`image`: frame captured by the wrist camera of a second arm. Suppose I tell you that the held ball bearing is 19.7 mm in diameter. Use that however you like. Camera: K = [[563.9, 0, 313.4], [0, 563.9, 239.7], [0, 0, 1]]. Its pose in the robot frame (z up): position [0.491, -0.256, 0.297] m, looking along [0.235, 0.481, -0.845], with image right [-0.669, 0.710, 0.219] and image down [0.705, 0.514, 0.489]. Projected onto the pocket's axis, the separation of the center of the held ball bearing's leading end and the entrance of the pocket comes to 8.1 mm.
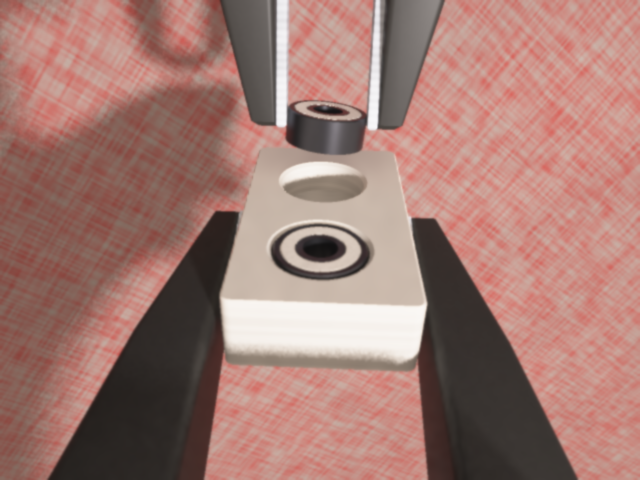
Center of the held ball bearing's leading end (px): (324, 141)
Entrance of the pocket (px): (323, 180)
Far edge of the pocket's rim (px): (323, 163)
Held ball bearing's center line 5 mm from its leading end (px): (326, 122)
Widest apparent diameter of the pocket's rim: 82 px
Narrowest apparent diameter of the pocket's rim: 37 px
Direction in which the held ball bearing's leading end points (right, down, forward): [-0.11, 0.89, 0.45]
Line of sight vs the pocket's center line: 63 degrees
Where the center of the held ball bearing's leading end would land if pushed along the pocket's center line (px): (323, 171)

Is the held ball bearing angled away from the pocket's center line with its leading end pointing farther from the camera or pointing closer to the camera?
Closer

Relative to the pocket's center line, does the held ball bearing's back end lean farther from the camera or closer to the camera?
Farther

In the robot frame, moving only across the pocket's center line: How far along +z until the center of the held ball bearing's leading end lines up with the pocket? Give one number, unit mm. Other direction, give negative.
+5.3

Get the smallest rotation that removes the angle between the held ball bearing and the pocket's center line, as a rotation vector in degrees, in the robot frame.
[-3, 4, 6]

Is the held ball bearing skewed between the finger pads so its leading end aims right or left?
Left

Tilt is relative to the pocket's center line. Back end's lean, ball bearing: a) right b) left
a

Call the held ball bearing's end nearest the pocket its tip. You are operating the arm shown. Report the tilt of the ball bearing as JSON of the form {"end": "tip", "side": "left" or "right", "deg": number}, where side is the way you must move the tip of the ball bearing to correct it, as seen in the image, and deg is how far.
{"end": "tip", "side": "right", "deg": 5}

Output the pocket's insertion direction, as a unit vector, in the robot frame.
[0.73, 0.68, -0.06]

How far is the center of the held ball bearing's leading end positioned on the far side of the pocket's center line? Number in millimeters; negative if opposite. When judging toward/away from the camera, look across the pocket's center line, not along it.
+5.5

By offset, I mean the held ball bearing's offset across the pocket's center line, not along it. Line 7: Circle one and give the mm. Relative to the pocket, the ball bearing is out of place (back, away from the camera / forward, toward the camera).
Back, away from the camera, 5.5 mm

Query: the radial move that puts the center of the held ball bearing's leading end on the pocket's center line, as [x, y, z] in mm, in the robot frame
[1.1, -0.7, 5.3]
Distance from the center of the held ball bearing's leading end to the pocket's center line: 5.5 mm
